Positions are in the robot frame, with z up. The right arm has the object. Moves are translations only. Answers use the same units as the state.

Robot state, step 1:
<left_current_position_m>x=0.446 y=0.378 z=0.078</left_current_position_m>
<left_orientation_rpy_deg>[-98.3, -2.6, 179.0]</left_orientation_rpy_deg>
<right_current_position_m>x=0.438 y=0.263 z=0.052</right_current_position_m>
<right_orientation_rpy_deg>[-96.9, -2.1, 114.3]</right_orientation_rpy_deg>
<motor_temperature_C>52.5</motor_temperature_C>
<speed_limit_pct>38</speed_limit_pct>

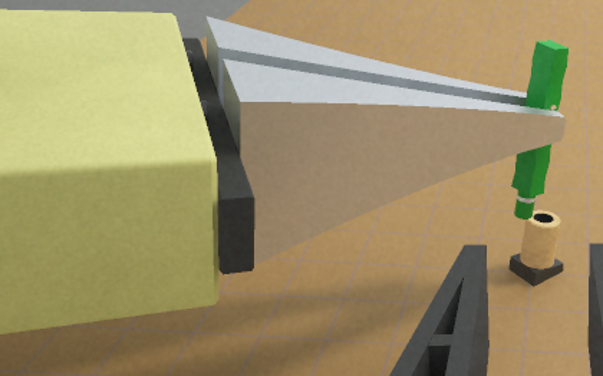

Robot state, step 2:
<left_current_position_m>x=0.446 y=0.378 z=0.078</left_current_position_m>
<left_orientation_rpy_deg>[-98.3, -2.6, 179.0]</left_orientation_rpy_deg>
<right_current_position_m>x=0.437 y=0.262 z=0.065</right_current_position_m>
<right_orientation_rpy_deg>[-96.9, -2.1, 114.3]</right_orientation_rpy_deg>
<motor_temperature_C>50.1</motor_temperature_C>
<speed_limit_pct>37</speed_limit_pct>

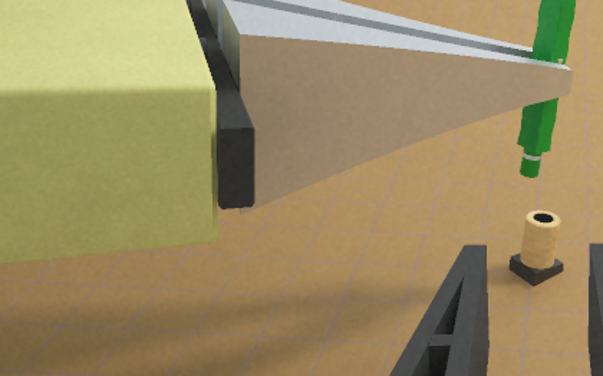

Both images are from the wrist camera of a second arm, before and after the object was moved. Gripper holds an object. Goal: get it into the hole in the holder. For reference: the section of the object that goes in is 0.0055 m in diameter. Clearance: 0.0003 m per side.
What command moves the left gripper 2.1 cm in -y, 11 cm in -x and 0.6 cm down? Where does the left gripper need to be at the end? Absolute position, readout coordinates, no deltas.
x=0.336 y=0.357 z=0.072
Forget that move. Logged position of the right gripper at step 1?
x=0.438 y=0.263 z=0.052
